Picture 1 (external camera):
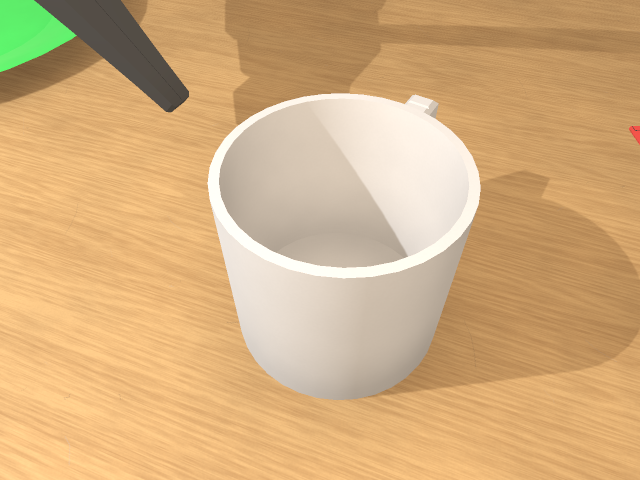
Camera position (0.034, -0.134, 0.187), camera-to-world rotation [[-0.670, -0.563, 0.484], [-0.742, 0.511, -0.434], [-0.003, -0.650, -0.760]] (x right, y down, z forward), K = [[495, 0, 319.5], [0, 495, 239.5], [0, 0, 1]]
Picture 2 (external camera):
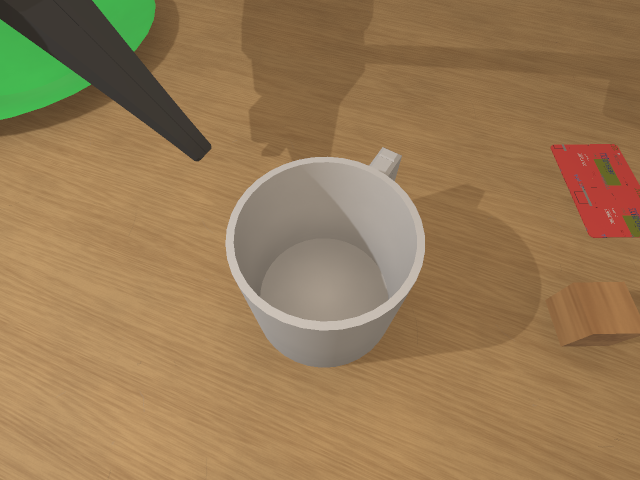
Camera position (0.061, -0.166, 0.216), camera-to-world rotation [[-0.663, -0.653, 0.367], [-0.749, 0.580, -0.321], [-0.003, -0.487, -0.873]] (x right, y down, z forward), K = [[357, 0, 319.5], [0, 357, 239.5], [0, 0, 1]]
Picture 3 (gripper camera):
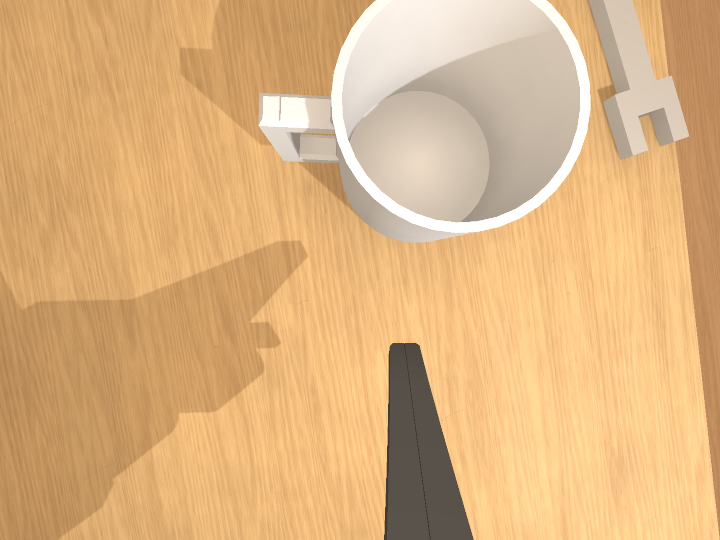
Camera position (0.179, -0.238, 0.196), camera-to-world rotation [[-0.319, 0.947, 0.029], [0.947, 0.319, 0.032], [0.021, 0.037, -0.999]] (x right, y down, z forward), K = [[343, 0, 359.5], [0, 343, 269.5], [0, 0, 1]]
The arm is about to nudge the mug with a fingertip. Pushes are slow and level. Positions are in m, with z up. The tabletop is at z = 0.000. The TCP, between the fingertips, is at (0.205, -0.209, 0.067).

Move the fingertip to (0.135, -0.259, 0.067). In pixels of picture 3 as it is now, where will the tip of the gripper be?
(338, 124)

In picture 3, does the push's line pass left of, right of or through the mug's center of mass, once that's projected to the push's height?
Left of it

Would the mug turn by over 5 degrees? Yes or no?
Yes

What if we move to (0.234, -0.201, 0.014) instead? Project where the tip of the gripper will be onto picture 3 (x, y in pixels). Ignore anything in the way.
(386, 376)

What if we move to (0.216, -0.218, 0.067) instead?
(373, 365)
